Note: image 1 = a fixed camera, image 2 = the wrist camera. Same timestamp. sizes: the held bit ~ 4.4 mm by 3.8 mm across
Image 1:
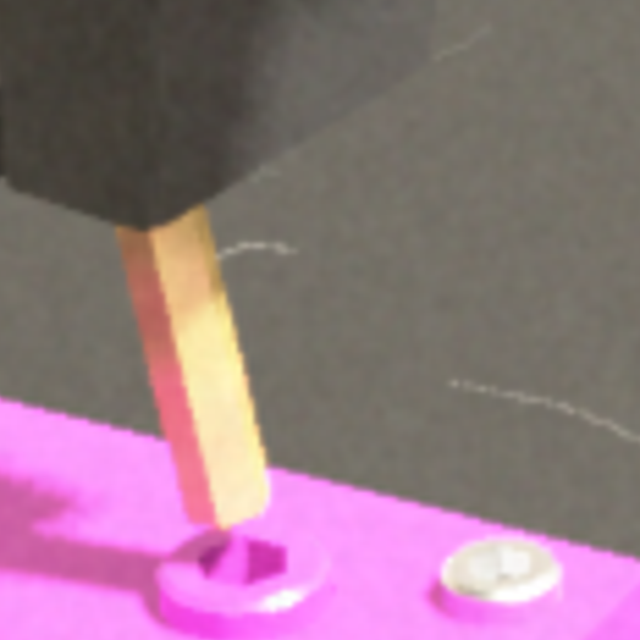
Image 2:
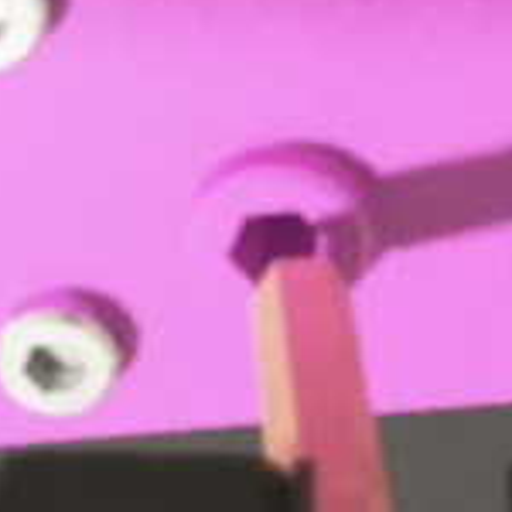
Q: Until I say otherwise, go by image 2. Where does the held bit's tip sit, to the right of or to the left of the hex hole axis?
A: right

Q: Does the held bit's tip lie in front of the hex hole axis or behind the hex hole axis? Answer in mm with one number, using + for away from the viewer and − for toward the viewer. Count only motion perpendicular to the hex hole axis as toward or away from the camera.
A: 0.4

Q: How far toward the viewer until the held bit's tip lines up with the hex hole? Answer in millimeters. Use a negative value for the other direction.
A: 0.4

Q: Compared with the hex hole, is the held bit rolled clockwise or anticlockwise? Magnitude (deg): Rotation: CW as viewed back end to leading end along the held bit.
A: 8° clockwise

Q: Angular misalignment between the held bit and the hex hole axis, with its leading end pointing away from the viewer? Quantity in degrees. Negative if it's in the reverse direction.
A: 3
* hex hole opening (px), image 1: [243, 561]
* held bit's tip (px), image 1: [229, 512]
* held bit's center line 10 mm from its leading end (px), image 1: [185, 326]
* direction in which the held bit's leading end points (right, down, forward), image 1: [0.17, 0.89, 0.43]
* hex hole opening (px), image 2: [278, 251]
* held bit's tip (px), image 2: [300, 293]
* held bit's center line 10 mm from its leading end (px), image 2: [323, 456]
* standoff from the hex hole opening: 2.1 mm
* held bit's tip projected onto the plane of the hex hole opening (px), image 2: [303, 261]
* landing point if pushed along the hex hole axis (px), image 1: [232, 550]

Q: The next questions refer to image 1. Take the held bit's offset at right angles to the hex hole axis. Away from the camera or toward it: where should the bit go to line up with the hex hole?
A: Toward it

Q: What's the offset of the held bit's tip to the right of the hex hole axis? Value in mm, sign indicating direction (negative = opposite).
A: -0.5
